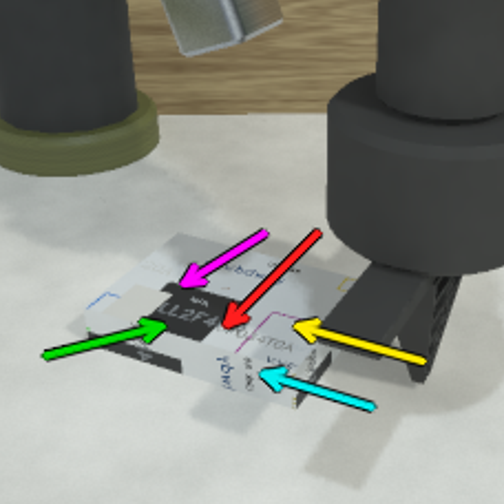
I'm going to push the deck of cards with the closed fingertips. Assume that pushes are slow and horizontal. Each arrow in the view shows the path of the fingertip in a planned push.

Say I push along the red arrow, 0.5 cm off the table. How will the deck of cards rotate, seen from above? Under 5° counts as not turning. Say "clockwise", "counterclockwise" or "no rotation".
no rotation
